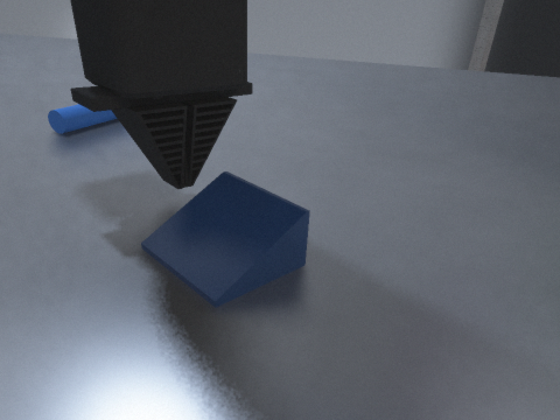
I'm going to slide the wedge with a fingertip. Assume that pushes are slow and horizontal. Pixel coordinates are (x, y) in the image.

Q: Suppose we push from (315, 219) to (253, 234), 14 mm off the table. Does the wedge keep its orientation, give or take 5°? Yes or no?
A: No
